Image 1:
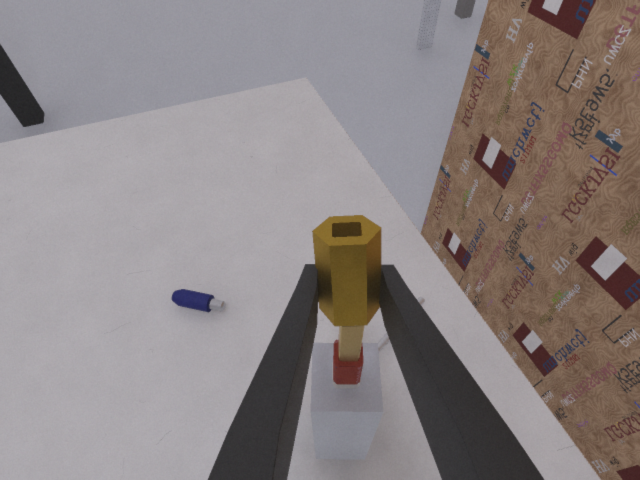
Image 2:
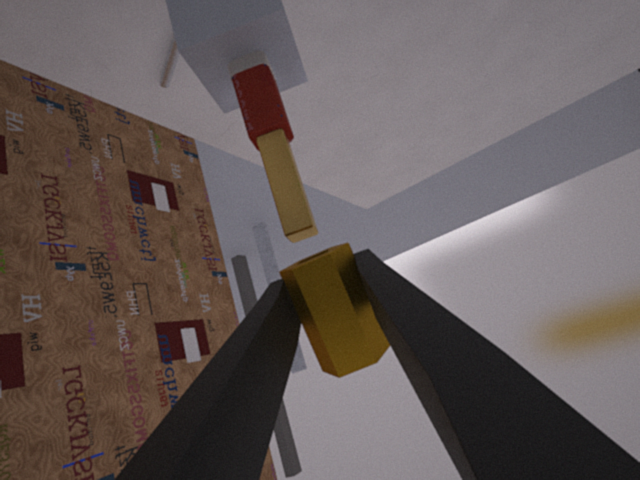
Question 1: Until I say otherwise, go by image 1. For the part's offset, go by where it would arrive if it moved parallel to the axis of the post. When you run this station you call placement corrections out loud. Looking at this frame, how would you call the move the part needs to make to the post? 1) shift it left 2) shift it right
2
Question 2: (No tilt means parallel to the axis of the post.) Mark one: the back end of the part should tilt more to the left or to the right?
right
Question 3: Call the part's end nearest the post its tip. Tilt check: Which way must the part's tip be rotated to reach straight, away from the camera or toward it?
The tip must be rotated 20° away from the camera.
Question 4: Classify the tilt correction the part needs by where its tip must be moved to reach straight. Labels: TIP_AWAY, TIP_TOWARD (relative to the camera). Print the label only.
TIP_AWAY
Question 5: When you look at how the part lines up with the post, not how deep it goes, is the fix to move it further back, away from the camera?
Yes
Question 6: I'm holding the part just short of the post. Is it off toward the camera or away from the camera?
It's off toward the camera.
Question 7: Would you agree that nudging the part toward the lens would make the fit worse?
Yes
